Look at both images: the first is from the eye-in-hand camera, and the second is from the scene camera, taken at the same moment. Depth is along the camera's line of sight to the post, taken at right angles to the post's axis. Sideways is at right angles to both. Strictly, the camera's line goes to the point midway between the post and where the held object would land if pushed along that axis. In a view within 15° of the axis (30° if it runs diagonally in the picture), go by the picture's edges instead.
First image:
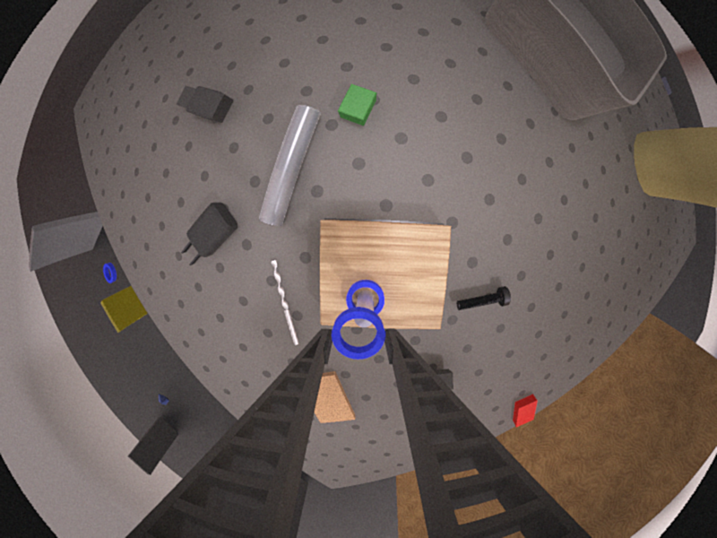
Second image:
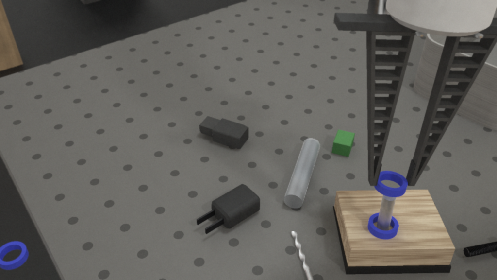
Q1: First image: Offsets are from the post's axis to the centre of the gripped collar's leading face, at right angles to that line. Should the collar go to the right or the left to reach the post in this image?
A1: The right
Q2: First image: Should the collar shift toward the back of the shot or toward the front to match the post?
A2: Toward the front
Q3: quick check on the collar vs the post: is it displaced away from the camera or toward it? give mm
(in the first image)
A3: away from the camera, 1.9 mm
